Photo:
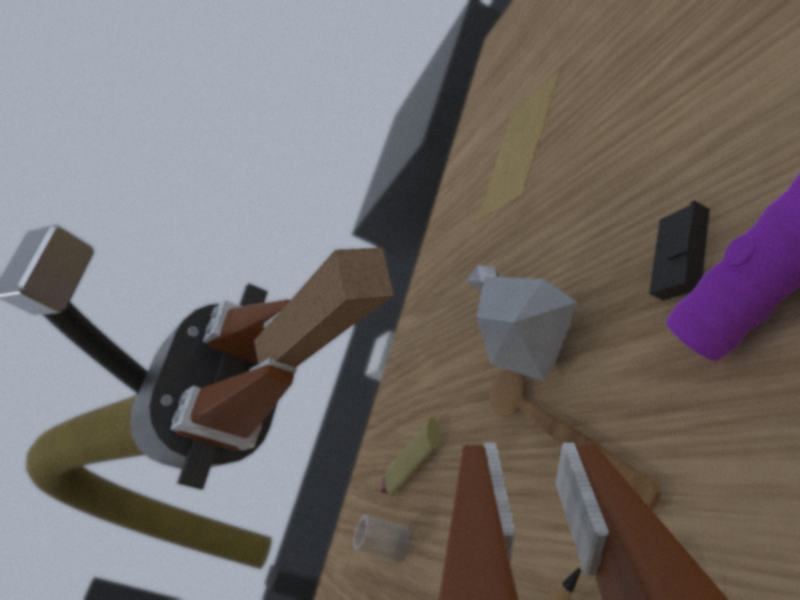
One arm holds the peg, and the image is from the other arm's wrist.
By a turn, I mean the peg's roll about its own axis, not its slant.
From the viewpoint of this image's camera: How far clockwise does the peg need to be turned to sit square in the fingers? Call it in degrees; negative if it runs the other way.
27
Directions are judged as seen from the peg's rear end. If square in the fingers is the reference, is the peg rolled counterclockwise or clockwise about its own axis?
clockwise
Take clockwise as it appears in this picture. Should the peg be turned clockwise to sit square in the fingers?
yes
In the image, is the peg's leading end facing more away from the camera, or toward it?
toward
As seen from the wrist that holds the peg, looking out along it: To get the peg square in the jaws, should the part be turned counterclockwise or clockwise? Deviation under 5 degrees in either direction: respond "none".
counterclockwise
